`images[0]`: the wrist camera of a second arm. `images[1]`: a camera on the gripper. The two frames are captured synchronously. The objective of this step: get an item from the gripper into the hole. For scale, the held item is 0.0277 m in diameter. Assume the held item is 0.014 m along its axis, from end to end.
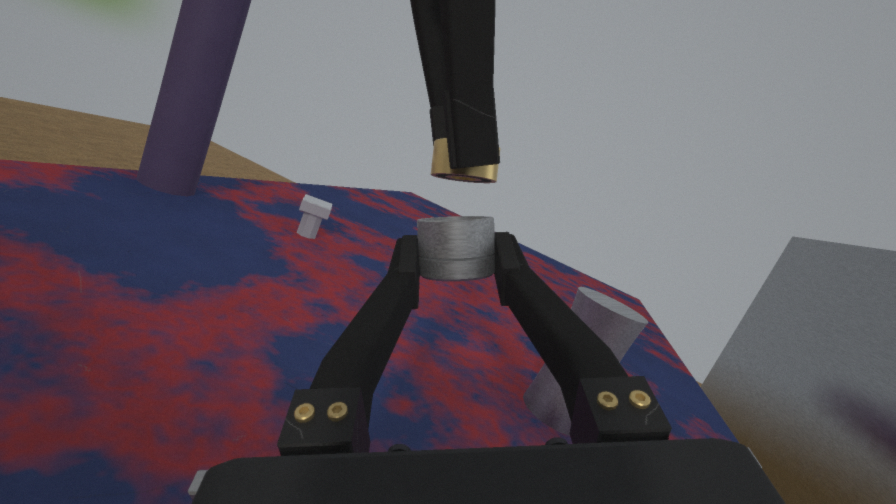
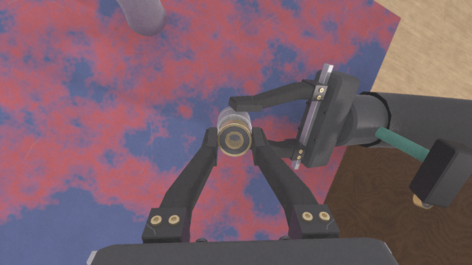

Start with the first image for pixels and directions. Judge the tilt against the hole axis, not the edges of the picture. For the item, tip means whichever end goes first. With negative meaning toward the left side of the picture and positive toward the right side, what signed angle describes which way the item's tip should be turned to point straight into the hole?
+8°
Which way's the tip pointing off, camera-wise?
Toward the camera.
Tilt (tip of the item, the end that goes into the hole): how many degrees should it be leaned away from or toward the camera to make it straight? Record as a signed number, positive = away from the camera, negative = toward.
4°
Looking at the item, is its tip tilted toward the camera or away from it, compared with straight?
toward
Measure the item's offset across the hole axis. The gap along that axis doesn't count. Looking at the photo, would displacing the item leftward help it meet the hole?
Yes
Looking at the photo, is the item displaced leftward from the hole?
No
